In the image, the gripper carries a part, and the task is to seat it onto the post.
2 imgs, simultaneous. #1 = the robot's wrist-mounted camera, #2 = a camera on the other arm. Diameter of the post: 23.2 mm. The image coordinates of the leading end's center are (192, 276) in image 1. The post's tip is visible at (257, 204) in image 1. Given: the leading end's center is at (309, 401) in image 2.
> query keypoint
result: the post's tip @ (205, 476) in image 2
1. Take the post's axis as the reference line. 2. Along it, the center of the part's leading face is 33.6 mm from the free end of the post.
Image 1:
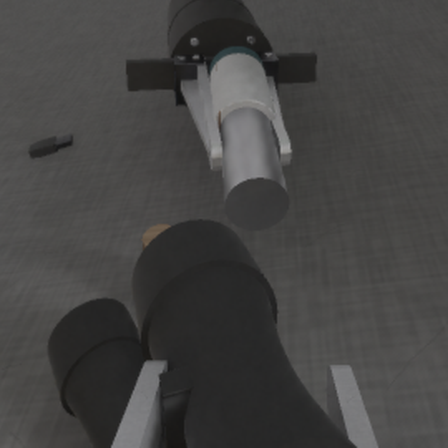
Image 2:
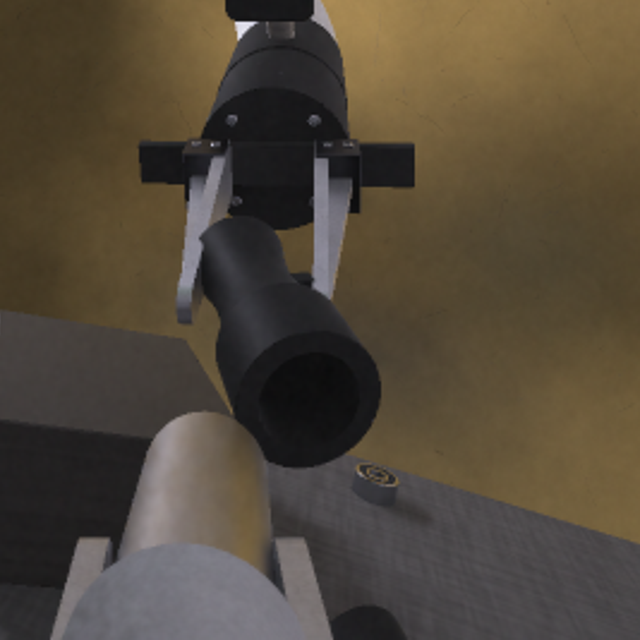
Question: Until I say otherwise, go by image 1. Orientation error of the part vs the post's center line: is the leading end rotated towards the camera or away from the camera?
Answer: Away

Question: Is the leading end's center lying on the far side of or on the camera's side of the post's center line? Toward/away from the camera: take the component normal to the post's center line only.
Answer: Camera's side

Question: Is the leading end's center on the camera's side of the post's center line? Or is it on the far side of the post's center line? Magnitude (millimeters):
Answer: Camera's side, 3.8 mm

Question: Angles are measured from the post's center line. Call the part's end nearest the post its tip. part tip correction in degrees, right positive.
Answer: 14
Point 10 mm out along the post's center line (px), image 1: (260, 224)
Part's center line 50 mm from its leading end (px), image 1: (243, 406)
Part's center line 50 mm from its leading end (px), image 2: (256, 297)
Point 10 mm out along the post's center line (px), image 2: (207, 453)
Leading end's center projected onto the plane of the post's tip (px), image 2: (326, 465)
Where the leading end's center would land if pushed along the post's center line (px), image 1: (193, 201)
